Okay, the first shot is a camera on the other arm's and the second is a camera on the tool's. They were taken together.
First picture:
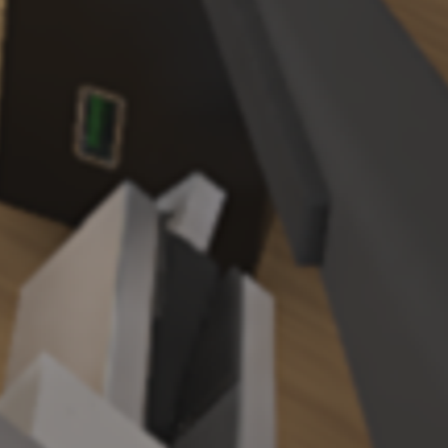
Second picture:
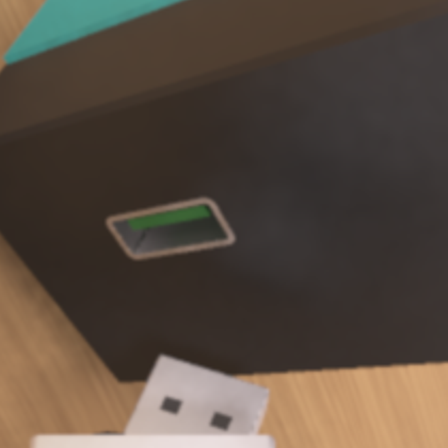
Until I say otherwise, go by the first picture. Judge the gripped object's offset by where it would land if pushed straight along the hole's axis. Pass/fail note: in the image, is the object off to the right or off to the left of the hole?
Off to the right

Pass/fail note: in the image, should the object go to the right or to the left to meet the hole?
To the left

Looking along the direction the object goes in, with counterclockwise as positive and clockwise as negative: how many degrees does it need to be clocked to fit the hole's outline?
32°

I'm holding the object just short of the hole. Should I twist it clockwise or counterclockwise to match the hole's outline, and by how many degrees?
Counterclockwise, 32 degrees.

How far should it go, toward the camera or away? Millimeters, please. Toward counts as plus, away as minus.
-3.6 mm

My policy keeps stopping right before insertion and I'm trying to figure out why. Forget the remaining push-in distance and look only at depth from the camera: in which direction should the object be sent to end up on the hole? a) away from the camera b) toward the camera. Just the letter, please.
a

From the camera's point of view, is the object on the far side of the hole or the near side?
The near side
